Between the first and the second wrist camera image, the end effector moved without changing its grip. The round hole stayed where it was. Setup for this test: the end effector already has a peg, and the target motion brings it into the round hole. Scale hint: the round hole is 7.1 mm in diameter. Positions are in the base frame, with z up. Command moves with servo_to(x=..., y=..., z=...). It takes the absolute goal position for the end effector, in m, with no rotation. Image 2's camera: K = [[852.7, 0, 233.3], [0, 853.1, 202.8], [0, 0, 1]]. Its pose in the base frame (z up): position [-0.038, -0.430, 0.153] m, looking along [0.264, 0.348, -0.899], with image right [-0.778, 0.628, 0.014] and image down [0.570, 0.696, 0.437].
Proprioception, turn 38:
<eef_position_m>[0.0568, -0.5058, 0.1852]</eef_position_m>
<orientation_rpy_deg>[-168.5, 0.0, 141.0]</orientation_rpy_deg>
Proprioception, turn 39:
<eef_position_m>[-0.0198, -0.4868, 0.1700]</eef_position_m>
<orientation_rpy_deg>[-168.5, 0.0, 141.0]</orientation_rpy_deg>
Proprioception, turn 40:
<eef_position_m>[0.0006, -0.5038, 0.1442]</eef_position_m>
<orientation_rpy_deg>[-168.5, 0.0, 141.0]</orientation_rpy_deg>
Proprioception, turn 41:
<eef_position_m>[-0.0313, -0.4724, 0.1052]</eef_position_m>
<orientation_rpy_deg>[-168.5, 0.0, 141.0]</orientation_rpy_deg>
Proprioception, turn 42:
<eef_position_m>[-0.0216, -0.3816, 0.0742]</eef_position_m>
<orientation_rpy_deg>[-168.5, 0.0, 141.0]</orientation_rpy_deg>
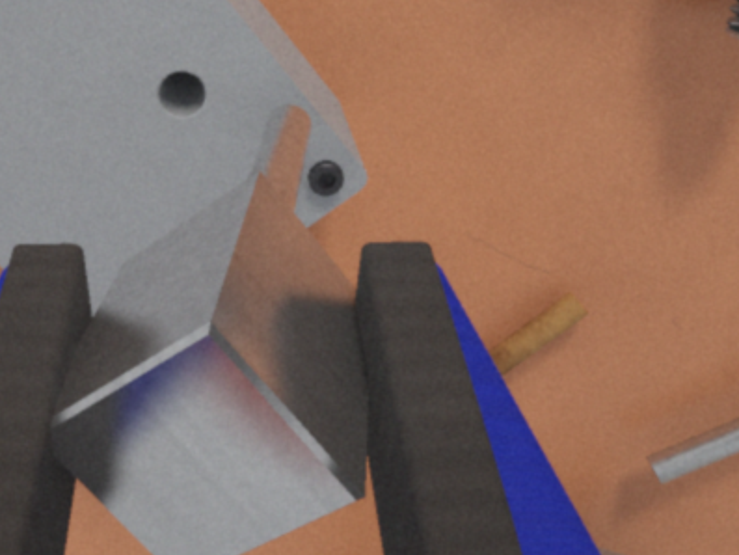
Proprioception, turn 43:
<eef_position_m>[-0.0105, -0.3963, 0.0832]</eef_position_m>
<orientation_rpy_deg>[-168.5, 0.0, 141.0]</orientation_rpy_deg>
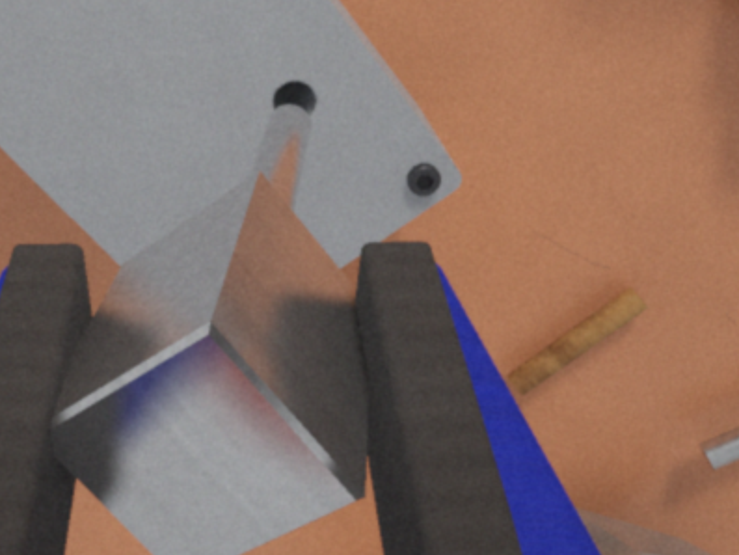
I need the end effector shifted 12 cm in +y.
servo_to(x=-0.0105, y=-0.2763, z=0.0832)

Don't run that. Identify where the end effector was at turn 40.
[0.0006, -0.5038, 0.1442]
